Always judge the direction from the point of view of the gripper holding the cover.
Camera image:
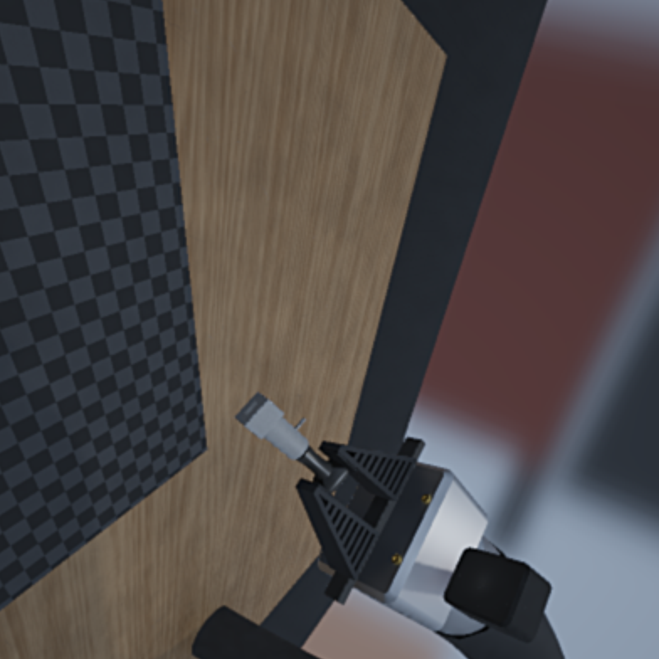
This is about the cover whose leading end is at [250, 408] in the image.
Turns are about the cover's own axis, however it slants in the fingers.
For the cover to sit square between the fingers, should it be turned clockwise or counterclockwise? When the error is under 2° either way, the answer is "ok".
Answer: Clockwise
